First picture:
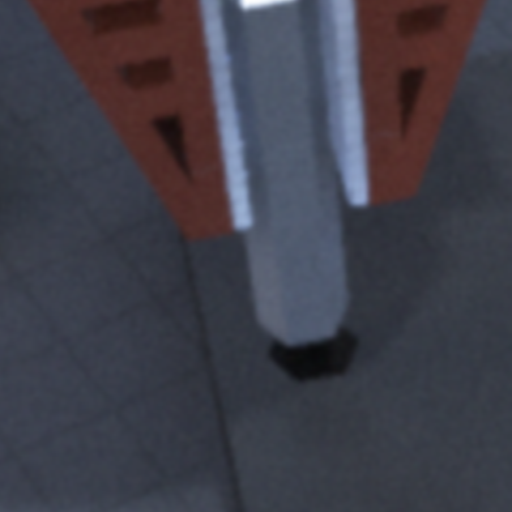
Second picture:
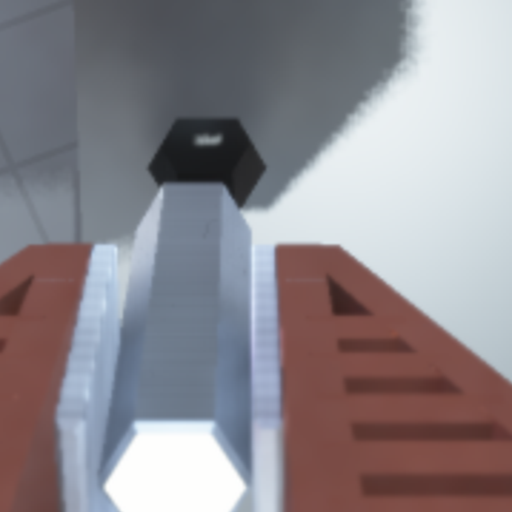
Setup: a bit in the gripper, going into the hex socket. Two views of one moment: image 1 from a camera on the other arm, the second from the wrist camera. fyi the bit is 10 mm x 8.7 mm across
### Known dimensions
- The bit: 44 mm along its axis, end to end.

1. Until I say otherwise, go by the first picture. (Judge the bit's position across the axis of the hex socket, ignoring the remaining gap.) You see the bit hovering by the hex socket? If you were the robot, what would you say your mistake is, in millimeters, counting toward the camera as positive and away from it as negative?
+2.9 mm

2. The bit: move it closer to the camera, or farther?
Farther

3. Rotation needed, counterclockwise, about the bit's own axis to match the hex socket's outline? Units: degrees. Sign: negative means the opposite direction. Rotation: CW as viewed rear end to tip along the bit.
-1

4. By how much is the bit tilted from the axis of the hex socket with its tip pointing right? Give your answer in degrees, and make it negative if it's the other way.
2
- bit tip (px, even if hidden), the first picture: [303, 317]
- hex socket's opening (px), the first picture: [313, 348]
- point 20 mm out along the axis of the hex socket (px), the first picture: [305, 215]
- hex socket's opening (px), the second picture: [207, 167]
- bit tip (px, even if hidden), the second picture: [194, 227]
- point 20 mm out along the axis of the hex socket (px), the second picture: [212, 251]
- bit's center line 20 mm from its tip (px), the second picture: [187, 323]
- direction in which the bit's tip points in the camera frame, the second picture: [0.00, -0.44, 0.90]
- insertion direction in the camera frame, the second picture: [-0.04, -0.44, 0.90]
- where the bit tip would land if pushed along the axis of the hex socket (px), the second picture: [192, 196]
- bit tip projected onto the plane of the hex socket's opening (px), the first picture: [306, 367]

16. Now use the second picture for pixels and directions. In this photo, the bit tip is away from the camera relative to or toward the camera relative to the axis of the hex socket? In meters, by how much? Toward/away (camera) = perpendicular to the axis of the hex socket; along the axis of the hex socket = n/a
away, 0.0026 m

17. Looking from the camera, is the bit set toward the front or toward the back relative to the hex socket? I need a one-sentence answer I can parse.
It is set toward the back.

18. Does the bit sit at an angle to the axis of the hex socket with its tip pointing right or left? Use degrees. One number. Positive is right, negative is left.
2

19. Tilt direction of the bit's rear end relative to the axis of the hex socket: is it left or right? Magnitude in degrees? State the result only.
left, 2 deg

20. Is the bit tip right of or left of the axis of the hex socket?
left

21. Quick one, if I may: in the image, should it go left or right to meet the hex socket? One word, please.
right
